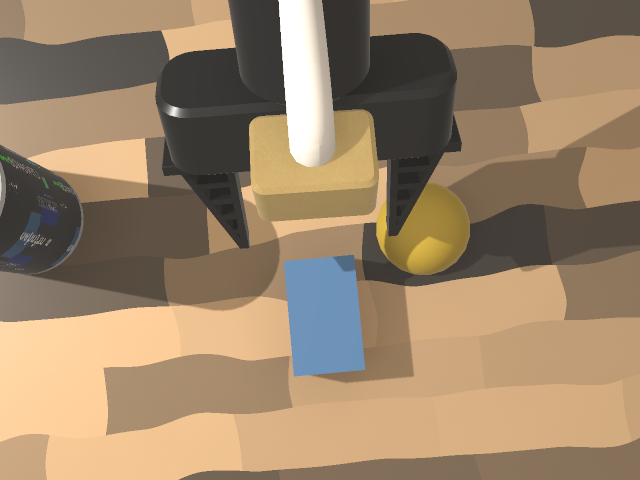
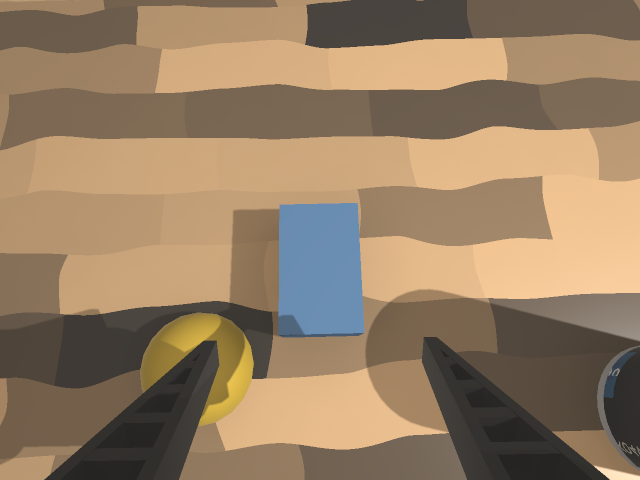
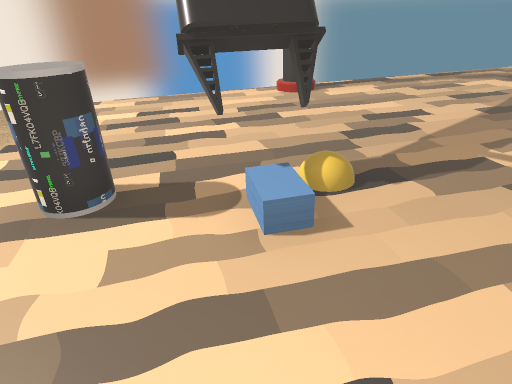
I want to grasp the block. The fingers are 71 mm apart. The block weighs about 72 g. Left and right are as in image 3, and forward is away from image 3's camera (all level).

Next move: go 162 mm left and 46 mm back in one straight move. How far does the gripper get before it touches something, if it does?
About 85 mm
